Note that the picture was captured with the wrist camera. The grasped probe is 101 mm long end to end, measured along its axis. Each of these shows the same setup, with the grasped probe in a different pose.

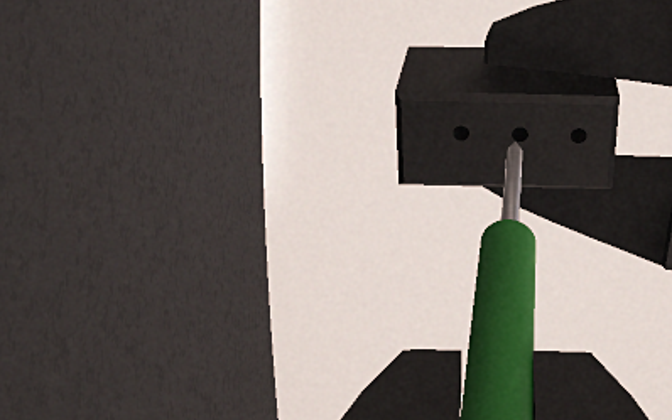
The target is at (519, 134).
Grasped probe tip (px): (515, 142)
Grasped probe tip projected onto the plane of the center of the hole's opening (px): (515, 122)
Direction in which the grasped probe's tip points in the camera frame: [0.01, -0.44, 0.90]

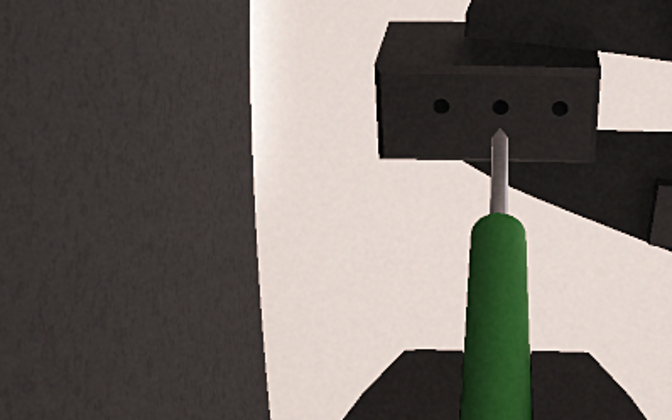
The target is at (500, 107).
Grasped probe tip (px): (500, 129)
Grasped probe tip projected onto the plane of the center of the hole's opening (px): (500, 107)
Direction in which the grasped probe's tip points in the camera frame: [-0.03, -0.48, 0.88]

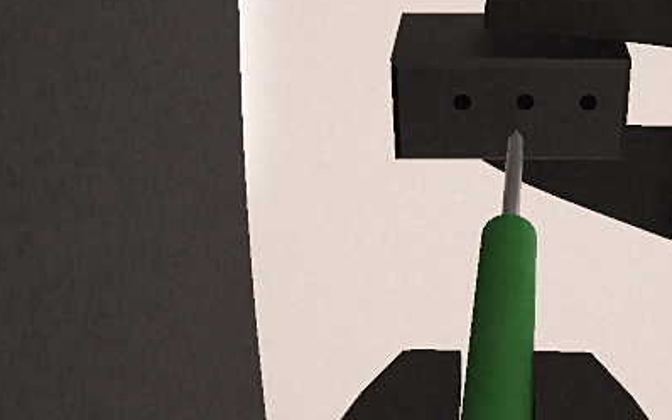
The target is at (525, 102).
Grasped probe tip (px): (516, 131)
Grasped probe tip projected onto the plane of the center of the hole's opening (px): (516, 130)
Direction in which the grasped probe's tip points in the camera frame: [0.01, -0.48, 0.88]

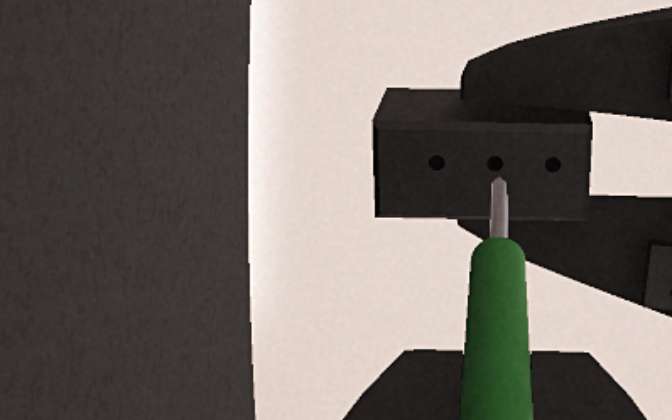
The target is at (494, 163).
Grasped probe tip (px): (499, 177)
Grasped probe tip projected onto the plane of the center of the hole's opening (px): (499, 162)
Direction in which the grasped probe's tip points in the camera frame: [-0.04, -0.34, 0.94]

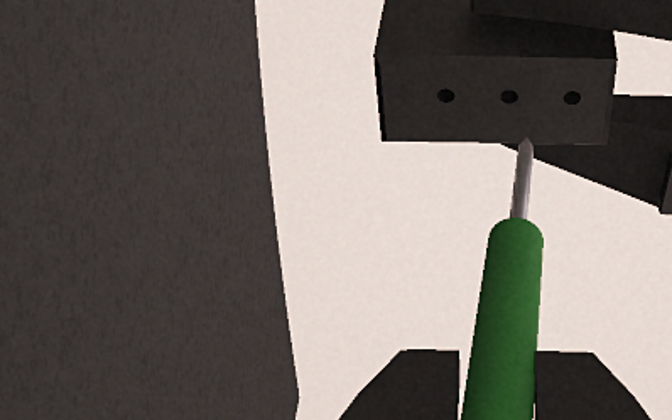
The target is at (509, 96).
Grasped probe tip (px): (526, 138)
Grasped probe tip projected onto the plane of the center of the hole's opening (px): (526, 129)
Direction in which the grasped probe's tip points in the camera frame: [0.03, -0.46, 0.89]

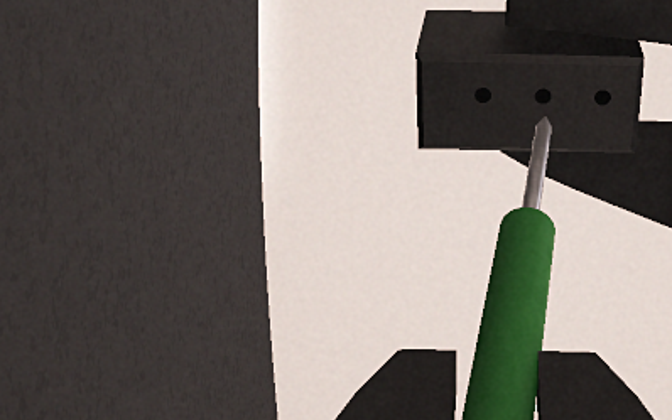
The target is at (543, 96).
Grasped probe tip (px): (545, 117)
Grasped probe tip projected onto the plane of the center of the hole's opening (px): (543, 96)
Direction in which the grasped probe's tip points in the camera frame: [0.08, -0.52, 0.85]

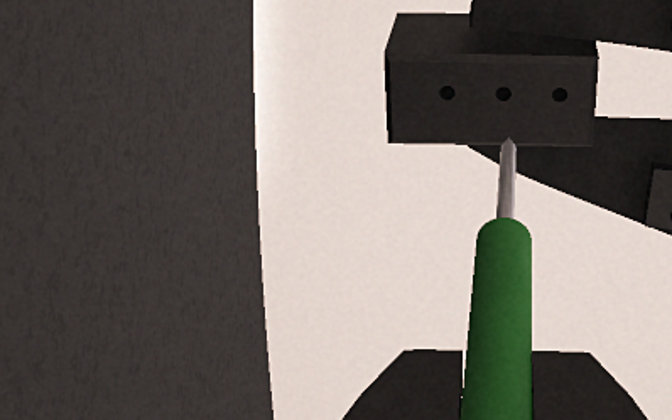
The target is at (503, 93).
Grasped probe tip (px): (508, 138)
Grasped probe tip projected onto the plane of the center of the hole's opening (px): (508, 94)
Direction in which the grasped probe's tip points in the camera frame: [-0.01, -0.46, 0.89]
